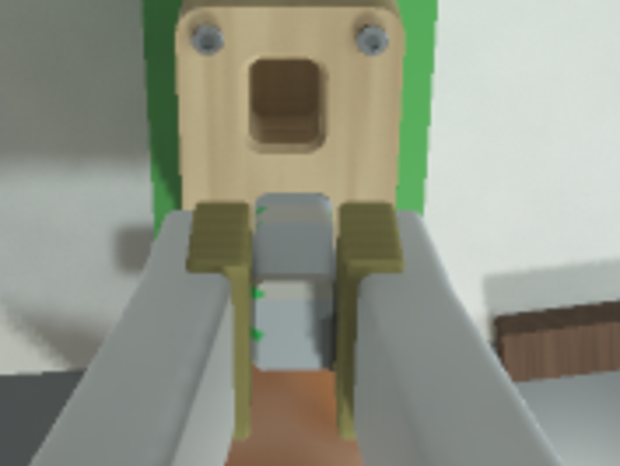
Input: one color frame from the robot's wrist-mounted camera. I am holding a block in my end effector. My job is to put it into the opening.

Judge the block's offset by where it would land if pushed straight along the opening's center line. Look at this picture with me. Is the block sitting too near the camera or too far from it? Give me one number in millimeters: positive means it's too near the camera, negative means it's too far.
-4 mm
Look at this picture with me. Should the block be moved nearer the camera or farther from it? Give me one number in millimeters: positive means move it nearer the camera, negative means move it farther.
+4 mm
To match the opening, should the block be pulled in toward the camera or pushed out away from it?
Pulled in
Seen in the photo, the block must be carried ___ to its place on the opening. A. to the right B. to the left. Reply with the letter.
B
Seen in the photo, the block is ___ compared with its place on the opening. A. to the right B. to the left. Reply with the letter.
A
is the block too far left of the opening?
no
